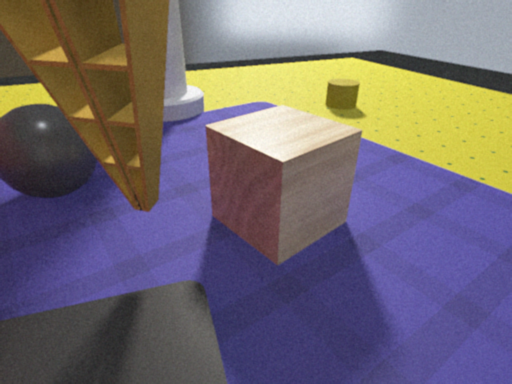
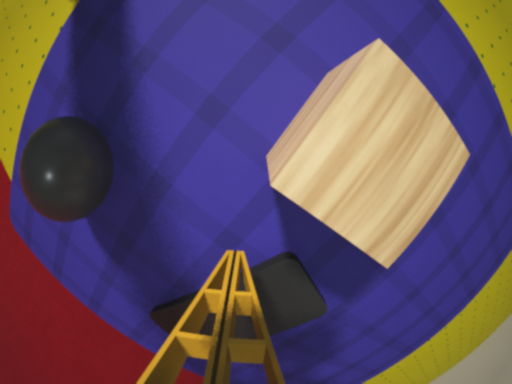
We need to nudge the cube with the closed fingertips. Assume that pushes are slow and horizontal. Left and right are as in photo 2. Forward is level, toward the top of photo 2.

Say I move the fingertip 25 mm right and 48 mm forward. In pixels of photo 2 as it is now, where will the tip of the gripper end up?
(294, 157)

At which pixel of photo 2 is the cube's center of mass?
(359, 152)

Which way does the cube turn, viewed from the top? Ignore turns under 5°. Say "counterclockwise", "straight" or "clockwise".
clockwise
